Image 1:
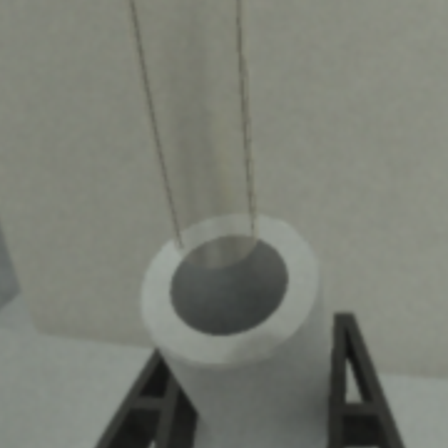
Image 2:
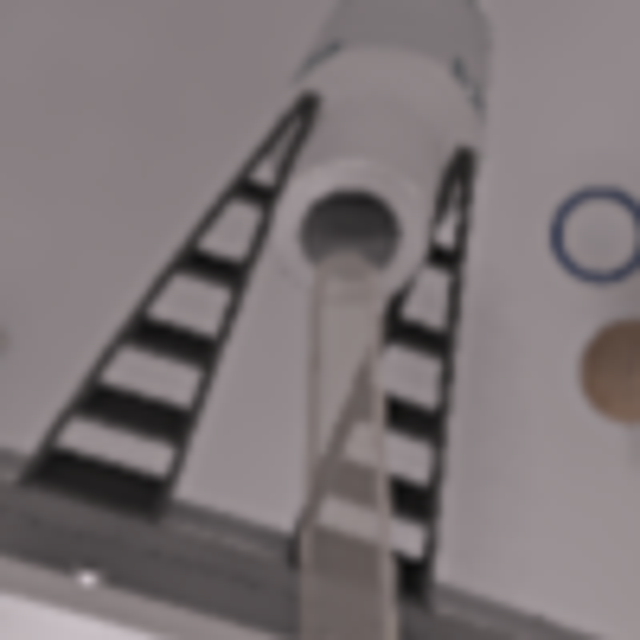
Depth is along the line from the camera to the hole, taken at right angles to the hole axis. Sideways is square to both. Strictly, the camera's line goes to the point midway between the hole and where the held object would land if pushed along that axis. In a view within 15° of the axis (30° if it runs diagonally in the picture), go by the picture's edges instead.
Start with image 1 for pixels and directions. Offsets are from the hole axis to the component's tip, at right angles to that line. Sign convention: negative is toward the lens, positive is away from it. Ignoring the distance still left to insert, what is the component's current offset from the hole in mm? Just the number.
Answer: -2
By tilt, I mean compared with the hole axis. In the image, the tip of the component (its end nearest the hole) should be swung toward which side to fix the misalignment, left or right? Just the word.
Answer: right
